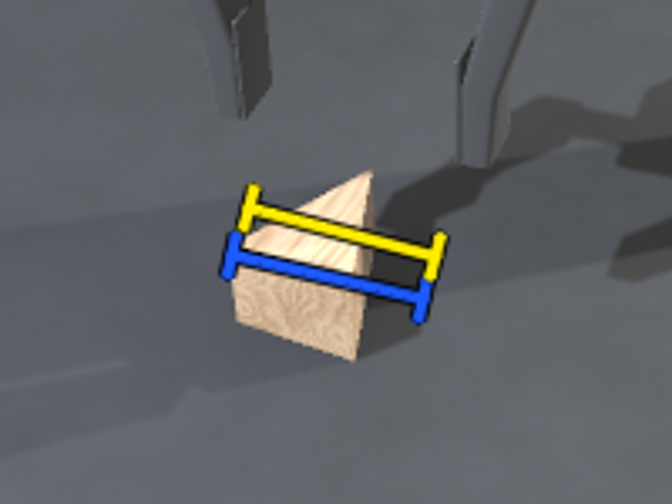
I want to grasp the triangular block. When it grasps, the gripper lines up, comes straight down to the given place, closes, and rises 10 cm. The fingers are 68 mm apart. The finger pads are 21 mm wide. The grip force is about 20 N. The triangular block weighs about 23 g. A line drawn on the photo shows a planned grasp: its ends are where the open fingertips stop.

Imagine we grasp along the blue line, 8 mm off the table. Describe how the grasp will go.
It's held firmly, and lifts cleanly.
